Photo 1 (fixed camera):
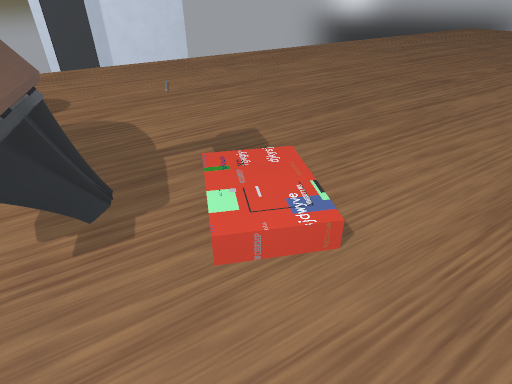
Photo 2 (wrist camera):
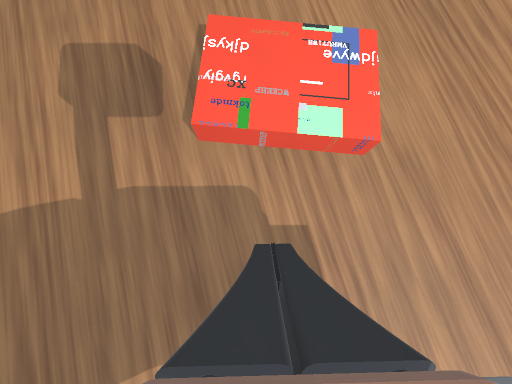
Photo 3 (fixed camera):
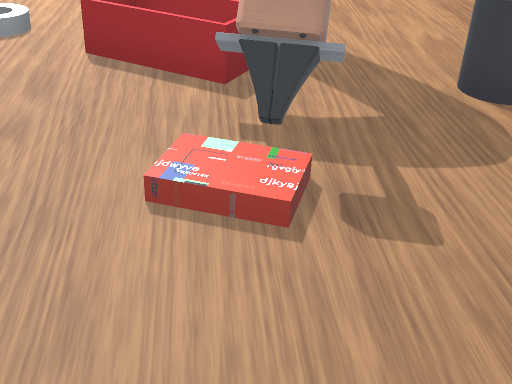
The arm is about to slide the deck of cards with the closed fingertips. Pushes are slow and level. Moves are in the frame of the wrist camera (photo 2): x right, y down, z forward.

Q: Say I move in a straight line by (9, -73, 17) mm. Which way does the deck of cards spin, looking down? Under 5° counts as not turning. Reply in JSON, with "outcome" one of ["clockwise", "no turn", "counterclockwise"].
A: {"outcome": "no turn"}

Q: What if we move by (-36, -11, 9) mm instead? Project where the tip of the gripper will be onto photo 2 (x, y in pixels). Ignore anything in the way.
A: (193, 230)

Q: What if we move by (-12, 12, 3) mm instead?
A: (244, 283)

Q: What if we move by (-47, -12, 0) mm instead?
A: (163, 231)
